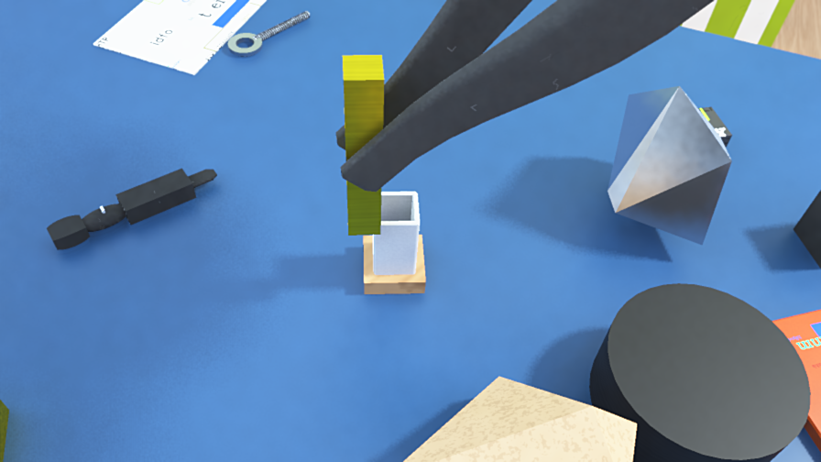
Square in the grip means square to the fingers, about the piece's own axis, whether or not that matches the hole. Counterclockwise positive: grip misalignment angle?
-4°

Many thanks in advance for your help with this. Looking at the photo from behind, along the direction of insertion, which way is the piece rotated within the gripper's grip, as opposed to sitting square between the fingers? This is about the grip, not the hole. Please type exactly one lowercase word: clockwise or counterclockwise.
clockwise

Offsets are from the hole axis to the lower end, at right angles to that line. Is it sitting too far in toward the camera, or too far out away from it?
Too far in toward the camera

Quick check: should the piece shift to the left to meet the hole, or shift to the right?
It should shift to the right.

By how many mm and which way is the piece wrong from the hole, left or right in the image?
10.3 mm left
